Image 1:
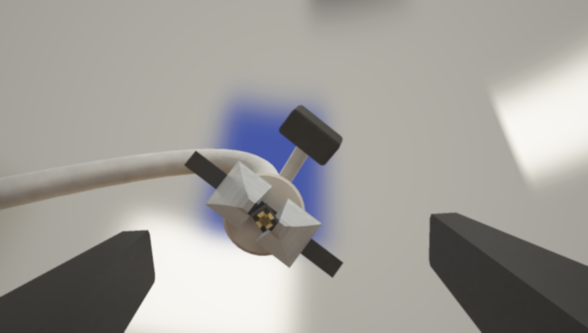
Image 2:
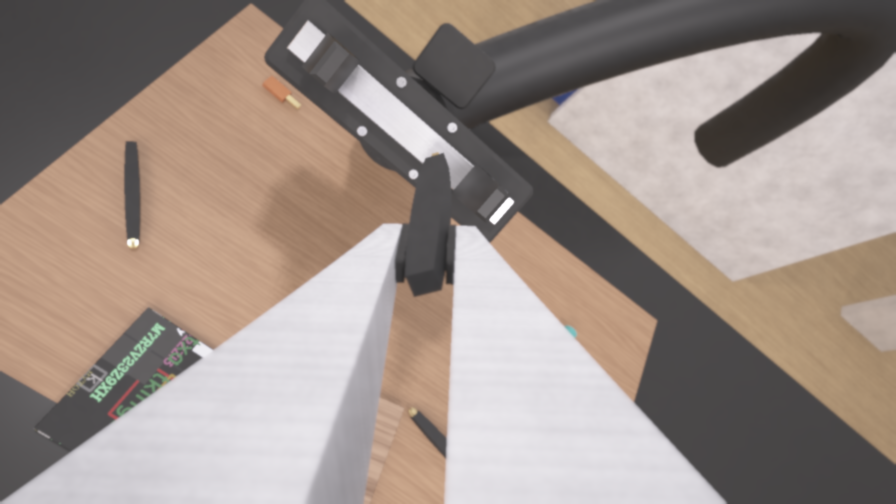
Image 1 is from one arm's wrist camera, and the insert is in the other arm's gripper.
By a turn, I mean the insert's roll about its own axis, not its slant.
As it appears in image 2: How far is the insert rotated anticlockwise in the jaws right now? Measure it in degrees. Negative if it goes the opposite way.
+19
